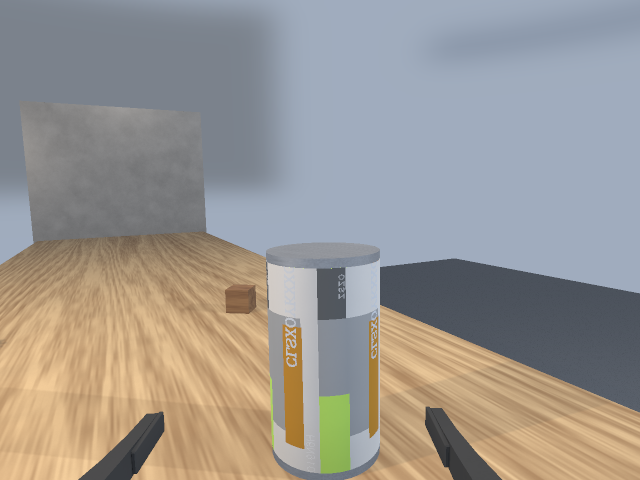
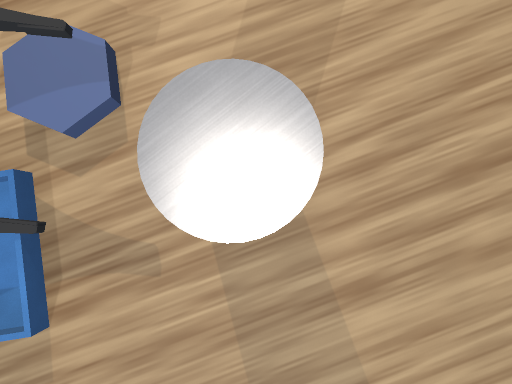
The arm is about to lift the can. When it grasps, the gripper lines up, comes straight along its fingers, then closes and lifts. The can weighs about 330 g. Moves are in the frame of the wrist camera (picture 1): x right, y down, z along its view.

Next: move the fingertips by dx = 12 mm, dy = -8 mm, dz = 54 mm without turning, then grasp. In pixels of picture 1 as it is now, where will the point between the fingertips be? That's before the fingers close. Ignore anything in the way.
(324, 355)

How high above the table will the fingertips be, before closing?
74 mm

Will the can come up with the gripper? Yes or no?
No

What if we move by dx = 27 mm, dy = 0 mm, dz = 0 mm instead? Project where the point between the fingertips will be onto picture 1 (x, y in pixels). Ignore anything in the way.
(366, 417)

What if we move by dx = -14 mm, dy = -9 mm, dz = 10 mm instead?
(260, 385)

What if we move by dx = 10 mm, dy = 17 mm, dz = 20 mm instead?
(321, 437)

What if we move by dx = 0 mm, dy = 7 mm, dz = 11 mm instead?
(296, 424)
